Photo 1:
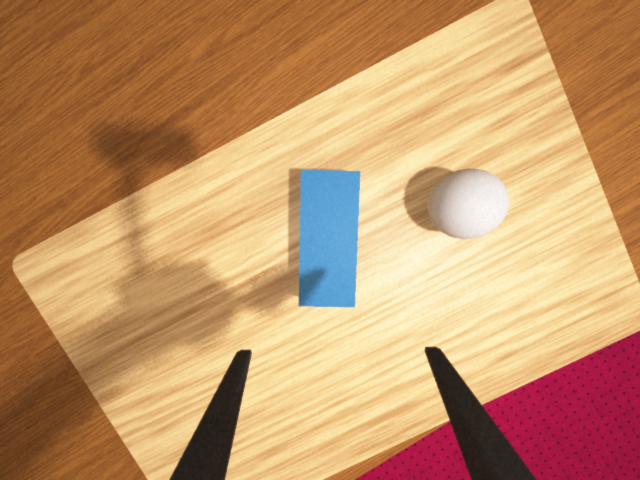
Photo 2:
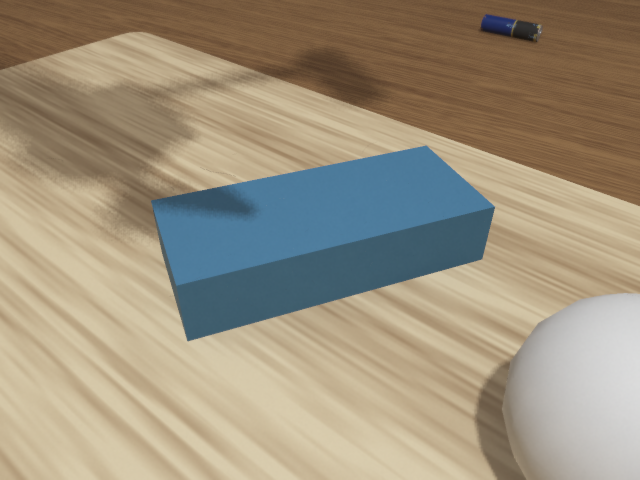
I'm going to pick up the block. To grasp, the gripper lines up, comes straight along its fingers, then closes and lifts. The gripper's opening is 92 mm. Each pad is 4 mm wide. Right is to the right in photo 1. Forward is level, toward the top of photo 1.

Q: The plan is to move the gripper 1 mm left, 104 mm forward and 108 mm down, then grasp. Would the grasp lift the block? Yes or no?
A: No

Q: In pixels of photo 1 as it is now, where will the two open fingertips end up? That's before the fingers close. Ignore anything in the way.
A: (278, 180) and (378, 179)
